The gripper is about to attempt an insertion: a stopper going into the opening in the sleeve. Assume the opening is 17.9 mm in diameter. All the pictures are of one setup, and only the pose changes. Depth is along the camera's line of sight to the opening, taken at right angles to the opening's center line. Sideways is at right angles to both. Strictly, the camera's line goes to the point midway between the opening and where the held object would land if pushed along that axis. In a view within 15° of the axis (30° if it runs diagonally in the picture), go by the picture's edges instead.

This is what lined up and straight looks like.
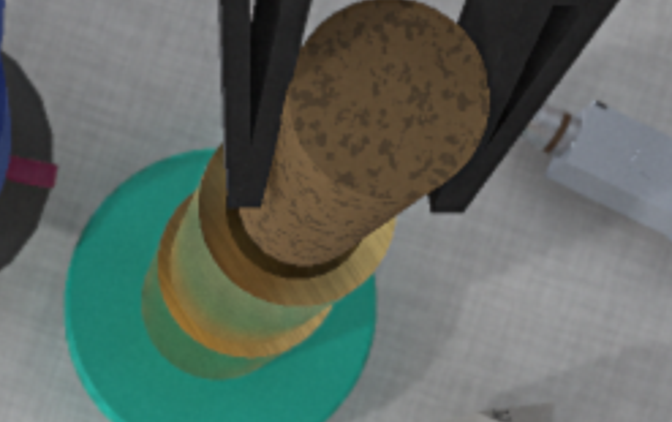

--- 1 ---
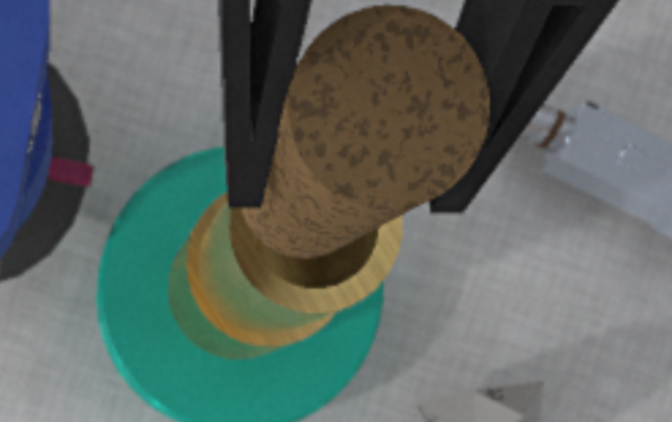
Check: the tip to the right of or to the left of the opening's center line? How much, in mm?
7 mm left

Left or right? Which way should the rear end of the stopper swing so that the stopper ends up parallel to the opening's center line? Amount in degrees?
0 degrees

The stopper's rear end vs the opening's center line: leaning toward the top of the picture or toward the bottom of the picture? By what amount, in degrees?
0 degrees

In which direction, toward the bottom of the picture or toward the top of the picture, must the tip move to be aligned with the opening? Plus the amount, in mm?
0 mm
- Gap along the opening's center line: 24 mm

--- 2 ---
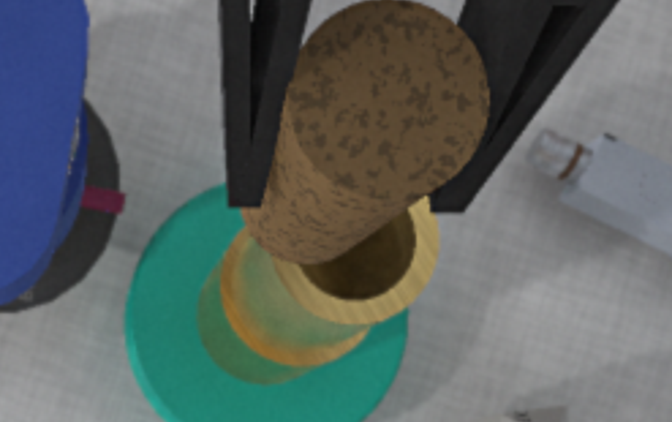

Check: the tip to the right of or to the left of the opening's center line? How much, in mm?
13 mm left

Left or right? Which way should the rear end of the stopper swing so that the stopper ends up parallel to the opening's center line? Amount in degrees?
0 degrees

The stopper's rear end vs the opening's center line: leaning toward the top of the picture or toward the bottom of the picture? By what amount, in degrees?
0 degrees

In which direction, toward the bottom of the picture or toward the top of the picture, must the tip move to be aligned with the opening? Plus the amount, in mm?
1 mm up
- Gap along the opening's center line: 27 mm

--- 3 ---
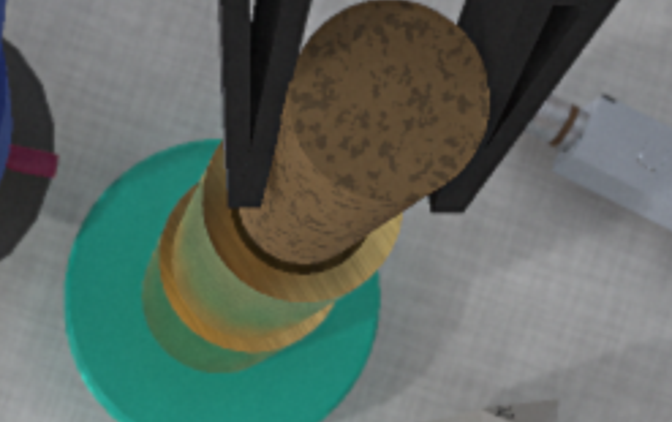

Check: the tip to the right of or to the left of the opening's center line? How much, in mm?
0 mm

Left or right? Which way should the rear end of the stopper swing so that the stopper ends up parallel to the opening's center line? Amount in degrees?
0 degrees

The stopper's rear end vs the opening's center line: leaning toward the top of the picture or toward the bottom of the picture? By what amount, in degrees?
0 degrees

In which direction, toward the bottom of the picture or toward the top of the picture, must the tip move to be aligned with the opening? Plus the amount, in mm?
0 mm
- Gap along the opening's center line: 2 mm

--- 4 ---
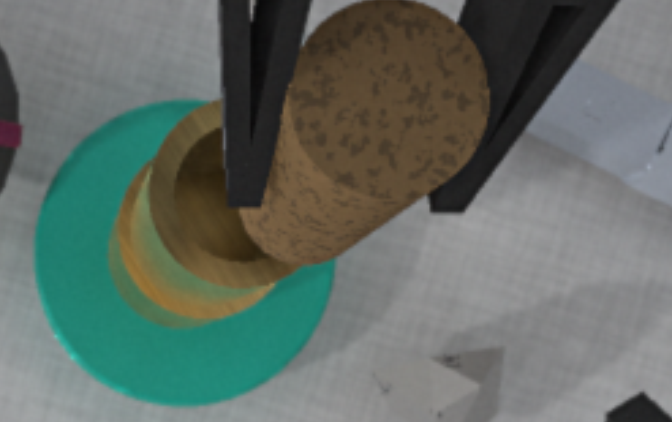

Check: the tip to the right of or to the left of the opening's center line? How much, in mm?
6 mm right

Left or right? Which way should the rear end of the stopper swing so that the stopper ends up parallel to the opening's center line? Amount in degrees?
0 degrees

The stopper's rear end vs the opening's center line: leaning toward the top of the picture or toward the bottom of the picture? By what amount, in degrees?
6 degrees up

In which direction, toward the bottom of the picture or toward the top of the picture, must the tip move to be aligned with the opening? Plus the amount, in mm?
3 mm up

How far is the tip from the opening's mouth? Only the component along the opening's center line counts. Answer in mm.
Hard to tell when looking along the axis: probably 0 to 17 mm. A look from the side would settle it.

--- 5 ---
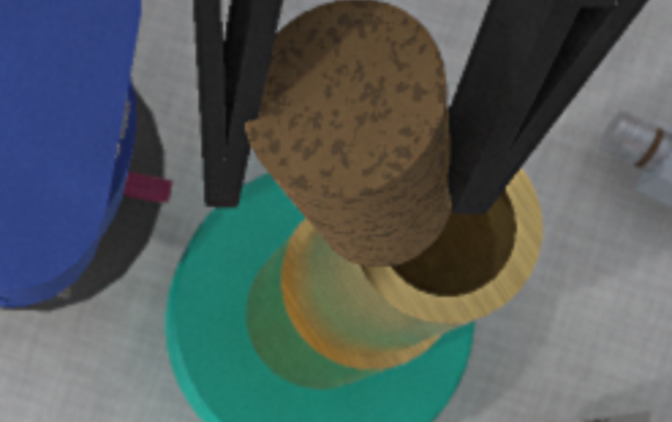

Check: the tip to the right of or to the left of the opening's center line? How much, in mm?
11 mm left

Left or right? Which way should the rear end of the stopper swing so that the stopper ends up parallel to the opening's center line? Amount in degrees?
21 degrees right

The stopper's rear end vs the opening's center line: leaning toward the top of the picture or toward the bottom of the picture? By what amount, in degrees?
1 degree up

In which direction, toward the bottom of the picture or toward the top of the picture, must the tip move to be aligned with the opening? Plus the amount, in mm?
1 mm down
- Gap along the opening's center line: 10 mm

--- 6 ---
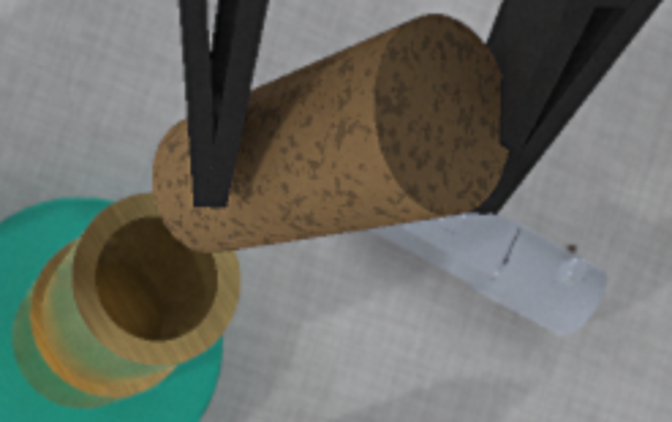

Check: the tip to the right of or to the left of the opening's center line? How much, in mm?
0 mm

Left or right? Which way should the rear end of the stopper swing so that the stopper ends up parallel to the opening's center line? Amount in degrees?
23 degrees left

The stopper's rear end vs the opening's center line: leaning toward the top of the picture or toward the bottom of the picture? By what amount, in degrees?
2 degrees down

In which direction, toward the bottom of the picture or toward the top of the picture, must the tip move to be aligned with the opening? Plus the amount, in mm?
6 mm down
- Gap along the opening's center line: 29 mm

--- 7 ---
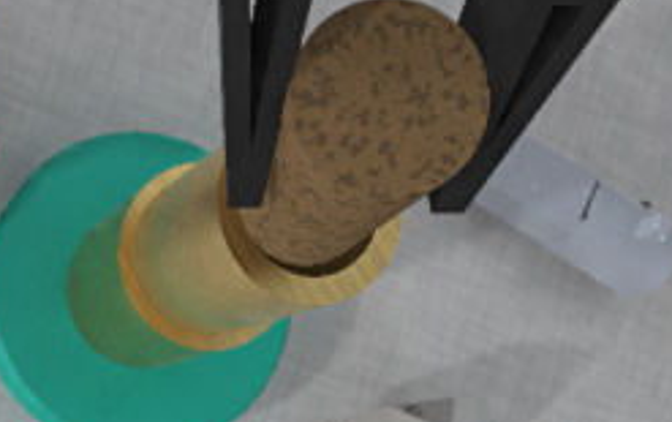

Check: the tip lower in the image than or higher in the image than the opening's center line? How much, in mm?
1 mm higher

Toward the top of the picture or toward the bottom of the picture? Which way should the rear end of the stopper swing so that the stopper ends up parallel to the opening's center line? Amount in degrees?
7 degrees down

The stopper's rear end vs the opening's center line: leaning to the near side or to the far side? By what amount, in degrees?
11 degrees to the near side

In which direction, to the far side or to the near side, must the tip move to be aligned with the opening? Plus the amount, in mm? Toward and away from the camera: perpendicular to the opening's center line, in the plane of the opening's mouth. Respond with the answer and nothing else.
2 mm to the far side
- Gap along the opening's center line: 2 mm
